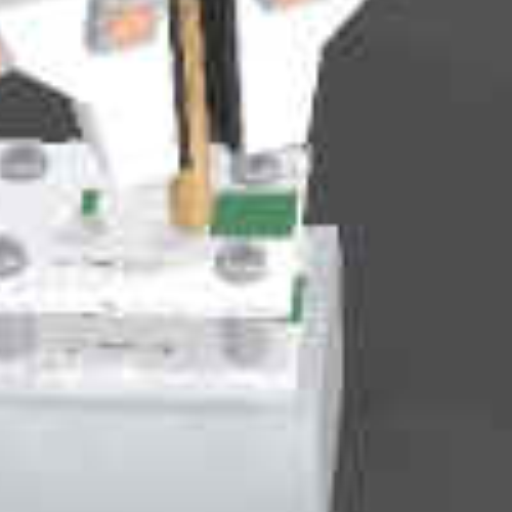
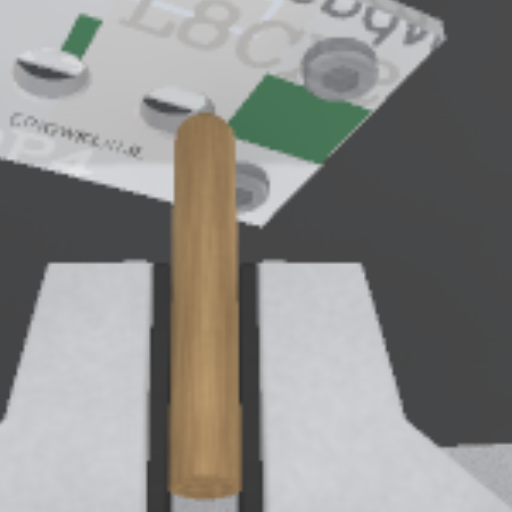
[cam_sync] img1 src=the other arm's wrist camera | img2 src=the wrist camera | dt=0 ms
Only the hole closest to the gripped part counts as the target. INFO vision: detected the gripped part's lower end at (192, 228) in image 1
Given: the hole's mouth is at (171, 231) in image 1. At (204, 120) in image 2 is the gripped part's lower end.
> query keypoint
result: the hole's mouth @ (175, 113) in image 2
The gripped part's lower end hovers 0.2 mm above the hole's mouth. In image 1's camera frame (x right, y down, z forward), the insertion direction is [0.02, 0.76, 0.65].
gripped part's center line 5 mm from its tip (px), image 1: (190, 191)
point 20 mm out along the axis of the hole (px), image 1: (159, 80)
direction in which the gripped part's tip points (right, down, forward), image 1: [0.02, 0.76, 0.65]
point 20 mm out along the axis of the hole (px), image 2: (170, 348)
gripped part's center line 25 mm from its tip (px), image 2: (204, 424)
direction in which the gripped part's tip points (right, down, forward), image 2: [0.00, -0.90, 0.43]
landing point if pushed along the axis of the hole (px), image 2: (204, 118)
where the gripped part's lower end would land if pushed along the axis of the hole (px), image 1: (192, 229)

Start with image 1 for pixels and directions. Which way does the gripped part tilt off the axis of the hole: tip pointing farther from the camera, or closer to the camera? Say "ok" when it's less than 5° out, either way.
ok

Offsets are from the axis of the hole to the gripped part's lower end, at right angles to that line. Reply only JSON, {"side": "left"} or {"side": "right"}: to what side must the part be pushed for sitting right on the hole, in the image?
{"side": "left"}

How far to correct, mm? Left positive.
2.3 mm
